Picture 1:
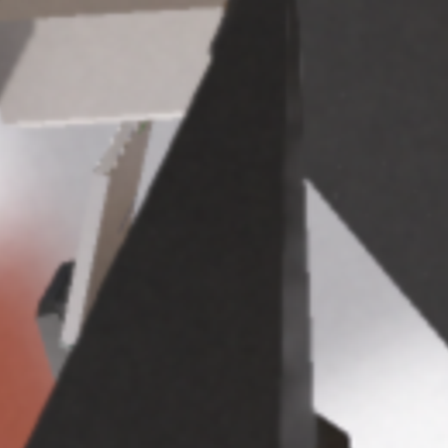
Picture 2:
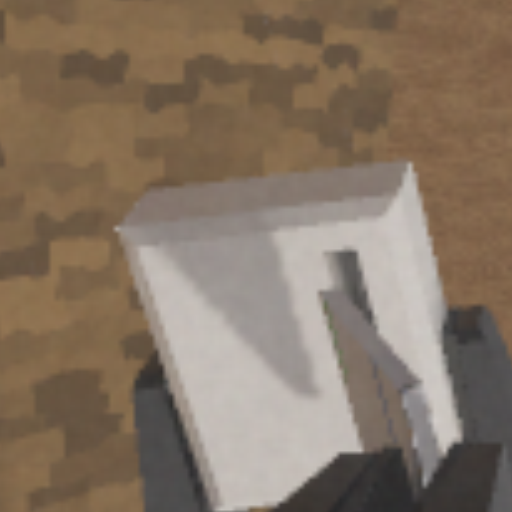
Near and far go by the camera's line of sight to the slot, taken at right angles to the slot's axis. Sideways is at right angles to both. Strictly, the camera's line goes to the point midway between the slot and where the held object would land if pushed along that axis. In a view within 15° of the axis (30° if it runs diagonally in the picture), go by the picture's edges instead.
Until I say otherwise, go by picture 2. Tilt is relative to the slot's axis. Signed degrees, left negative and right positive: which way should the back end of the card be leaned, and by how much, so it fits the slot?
-17.9°
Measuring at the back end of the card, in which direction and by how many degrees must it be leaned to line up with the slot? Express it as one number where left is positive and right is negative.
+17.9°
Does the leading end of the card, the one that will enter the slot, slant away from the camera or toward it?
away
